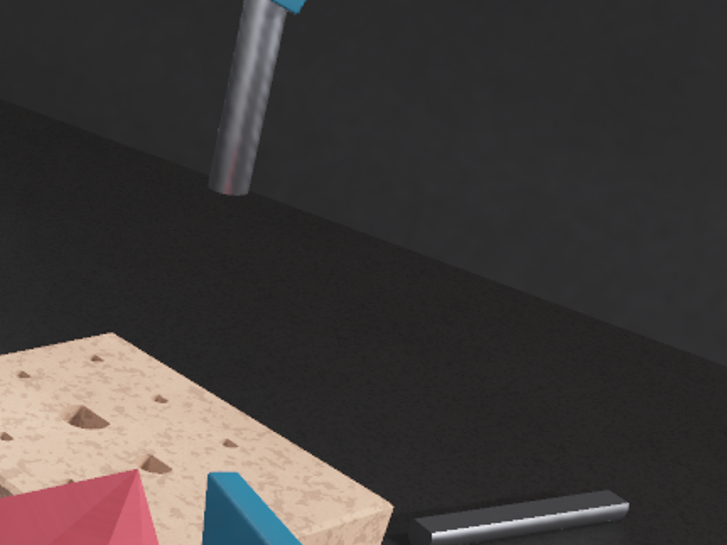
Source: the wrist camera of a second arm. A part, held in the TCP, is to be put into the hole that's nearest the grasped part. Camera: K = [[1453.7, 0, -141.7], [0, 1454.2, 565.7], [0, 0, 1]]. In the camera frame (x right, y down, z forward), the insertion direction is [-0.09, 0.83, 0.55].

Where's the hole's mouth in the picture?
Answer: [153, 463]
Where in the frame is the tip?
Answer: [229, 187]
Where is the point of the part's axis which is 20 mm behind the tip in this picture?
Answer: [251, 80]
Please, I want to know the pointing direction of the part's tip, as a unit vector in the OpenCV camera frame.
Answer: [-0.06, 0.82, 0.57]
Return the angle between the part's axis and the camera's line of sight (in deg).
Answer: 71.5°
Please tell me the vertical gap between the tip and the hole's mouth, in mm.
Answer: 61.1 mm
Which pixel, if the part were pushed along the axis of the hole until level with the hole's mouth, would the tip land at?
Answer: [161, 468]
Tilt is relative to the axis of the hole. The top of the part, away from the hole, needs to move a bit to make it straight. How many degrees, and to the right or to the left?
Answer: 1.9° to the right
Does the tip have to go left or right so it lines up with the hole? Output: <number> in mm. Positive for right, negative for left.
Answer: -1.8
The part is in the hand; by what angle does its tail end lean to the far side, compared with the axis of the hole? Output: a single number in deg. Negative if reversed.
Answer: -1.4
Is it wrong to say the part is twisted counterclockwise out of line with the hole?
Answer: Yes
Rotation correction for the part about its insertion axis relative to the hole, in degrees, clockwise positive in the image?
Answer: -21.2
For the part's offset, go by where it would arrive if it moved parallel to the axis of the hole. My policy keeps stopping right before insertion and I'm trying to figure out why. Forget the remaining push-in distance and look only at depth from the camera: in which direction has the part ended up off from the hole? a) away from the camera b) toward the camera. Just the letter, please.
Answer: b
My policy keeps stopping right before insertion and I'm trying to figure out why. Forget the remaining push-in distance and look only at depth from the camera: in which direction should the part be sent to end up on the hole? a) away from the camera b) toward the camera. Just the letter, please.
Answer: a
